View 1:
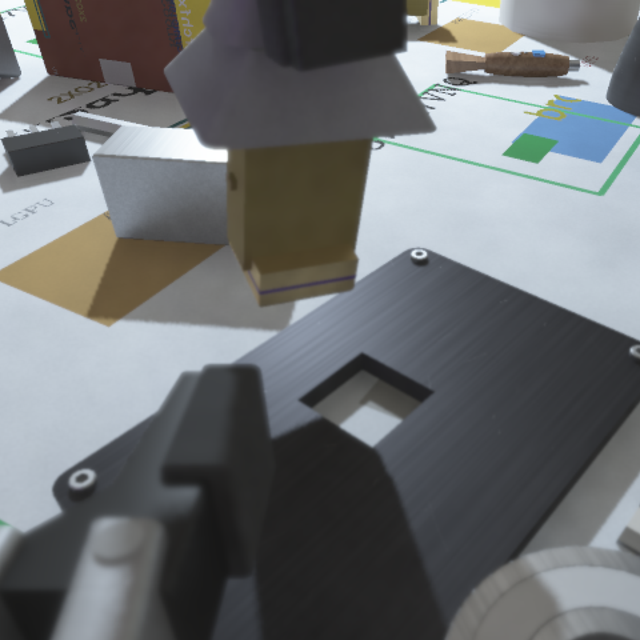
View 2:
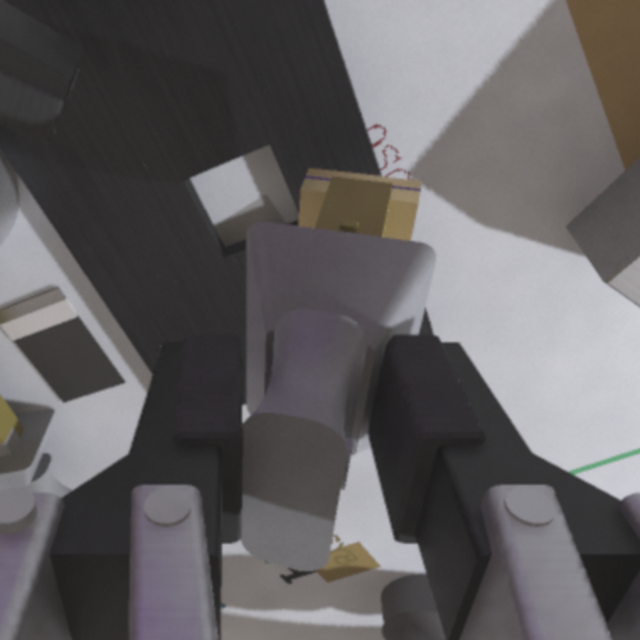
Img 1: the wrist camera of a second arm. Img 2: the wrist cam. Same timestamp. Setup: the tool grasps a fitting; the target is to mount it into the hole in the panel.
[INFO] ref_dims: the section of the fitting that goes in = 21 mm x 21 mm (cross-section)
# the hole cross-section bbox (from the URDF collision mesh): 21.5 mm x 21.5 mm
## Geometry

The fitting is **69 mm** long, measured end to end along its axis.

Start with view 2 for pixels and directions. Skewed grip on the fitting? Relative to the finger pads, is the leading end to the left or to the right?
right

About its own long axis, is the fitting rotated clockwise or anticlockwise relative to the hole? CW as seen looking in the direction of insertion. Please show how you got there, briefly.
Across its leading end, its midline runs from (309, 214) to (409, 227)
Matched to the hole, that would run from (312, 232) to (408, 207)
So it's rolled about 25° clockwise
Answer: clockwise

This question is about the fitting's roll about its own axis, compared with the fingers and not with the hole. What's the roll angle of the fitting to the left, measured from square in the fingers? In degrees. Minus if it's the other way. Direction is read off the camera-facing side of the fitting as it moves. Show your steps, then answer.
Across its leading end, its midline runs from (309, 214) to (409, 227)
Square in the fingers, that would run from (309, 213) to (409, 227)
So it's rolled about 1° to the left
Answer: 1

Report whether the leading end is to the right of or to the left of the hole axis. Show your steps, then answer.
Leading end at (358, 220), hole at (244, 204)
Gap along the axis ≈ 20.5 mm
Pushed straight in, it lands at (352, 179)
Its miss has a component of 107.2 px to the right
Scale that way ≈ 4.39 px/mm
Offset = 107.2 / 4.39 = 24.4 mm
Answer: right

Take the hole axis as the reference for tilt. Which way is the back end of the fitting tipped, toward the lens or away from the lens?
Away from the lens

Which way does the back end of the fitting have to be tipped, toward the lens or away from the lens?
Toward the lens

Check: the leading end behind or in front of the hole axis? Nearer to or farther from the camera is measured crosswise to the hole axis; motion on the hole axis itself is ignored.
in front

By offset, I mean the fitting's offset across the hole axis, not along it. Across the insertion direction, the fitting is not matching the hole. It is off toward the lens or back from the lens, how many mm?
Toward the lens, 5.9 mm.
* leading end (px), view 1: (290, 268)
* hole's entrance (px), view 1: (366, 395)
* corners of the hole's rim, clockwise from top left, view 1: (297, 400), (362, 351), (435, 391), (372, 447)
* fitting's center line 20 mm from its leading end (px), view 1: (296, 189)
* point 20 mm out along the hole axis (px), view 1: (365, 322)
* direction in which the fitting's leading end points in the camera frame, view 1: [-0.18, 0.62, 0.76]
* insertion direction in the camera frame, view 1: [-0.02, 0.72, 0.69]
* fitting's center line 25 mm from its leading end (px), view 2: (339, 295)
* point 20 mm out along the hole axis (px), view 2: (238, 246)
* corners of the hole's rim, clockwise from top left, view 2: (183, 181), (269, 144), (304, 227), (223, 257)
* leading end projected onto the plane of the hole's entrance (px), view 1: (298, 341)

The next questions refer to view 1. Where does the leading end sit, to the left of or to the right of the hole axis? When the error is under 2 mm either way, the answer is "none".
left

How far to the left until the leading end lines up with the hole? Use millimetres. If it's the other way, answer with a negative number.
-14.8

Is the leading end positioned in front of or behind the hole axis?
behind
